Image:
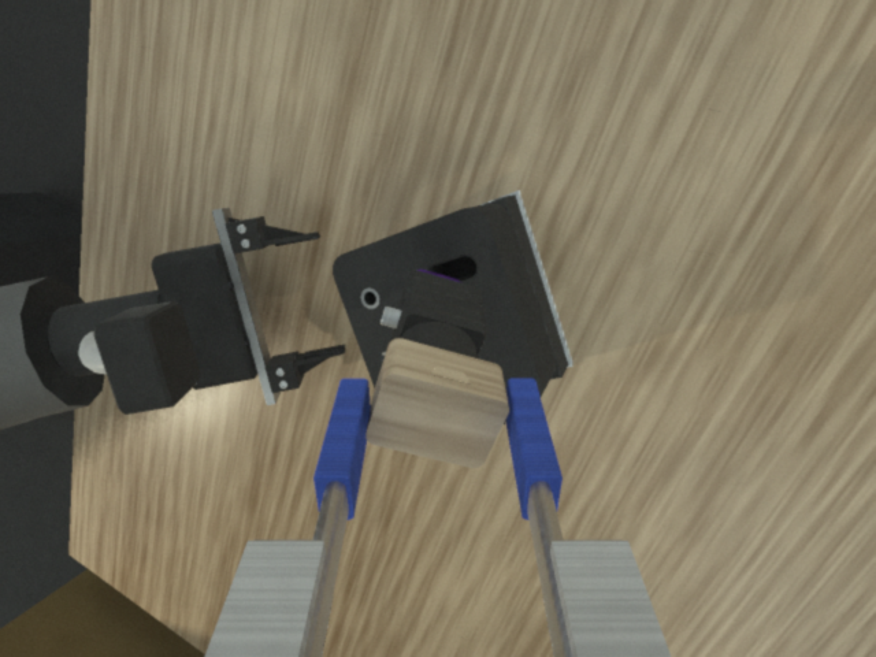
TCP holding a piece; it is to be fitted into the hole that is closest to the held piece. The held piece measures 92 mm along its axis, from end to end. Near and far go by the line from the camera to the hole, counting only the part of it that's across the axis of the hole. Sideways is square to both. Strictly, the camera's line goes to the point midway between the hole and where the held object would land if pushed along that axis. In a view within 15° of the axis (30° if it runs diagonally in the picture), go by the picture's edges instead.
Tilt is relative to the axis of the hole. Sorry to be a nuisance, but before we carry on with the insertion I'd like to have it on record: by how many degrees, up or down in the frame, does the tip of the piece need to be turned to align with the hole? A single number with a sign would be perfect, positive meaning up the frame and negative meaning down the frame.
-22°
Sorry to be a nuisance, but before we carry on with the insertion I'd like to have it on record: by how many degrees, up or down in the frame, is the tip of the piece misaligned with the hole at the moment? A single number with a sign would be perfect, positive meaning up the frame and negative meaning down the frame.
+22°
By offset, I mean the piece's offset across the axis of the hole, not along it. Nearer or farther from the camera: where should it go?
nearer
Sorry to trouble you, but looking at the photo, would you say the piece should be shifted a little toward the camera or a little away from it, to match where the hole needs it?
toward
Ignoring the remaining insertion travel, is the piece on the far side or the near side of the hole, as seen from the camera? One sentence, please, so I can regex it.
It is on the far side.
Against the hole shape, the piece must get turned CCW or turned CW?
CCW
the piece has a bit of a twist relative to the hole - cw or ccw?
cw
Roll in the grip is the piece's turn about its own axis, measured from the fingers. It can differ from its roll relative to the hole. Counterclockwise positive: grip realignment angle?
+18°
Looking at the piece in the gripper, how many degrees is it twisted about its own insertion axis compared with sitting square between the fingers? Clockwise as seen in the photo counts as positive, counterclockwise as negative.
18°
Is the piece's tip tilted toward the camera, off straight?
No.
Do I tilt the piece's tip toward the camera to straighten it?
Yes.
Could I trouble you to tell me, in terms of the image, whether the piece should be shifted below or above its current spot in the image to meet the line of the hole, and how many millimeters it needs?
Above, 1.4 mm
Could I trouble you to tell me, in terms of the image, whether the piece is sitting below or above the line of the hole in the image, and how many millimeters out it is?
Below, 1.4 mm
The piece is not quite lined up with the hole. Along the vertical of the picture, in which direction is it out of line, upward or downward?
Downward
